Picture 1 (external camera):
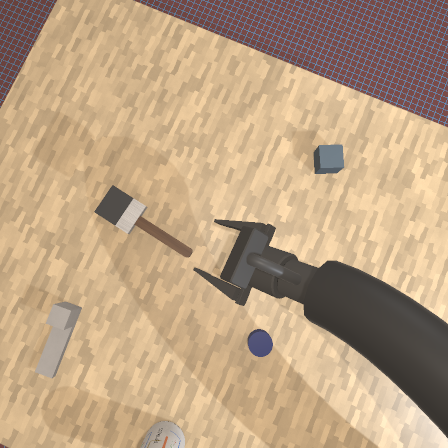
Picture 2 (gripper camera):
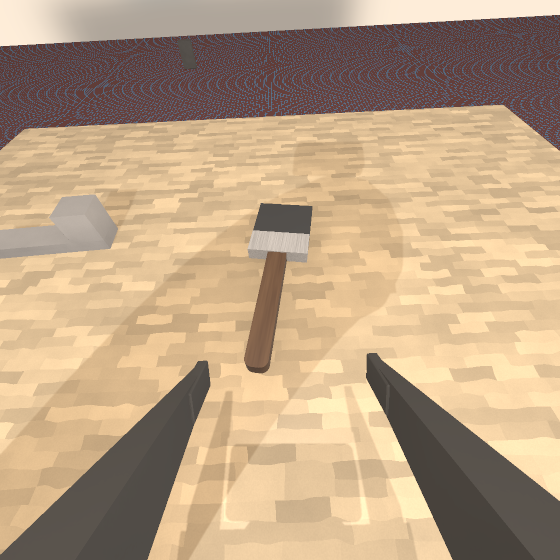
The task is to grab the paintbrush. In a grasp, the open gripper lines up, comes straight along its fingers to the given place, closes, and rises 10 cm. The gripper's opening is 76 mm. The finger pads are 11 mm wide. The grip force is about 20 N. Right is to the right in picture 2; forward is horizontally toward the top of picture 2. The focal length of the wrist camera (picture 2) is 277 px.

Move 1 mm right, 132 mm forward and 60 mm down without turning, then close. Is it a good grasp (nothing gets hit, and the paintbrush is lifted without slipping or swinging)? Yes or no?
Yes

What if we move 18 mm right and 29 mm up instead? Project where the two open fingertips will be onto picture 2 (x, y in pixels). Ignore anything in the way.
(236, 348) and (427, 339)
